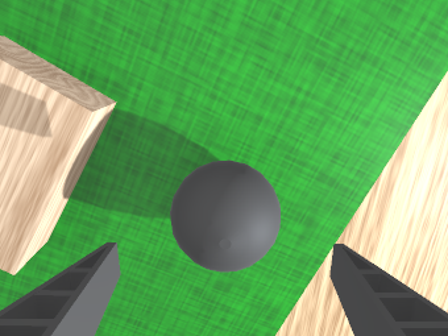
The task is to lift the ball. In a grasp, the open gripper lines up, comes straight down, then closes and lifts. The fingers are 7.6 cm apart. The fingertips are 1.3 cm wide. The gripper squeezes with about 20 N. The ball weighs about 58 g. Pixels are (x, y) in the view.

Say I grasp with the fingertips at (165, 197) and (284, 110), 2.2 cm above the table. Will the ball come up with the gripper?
No.
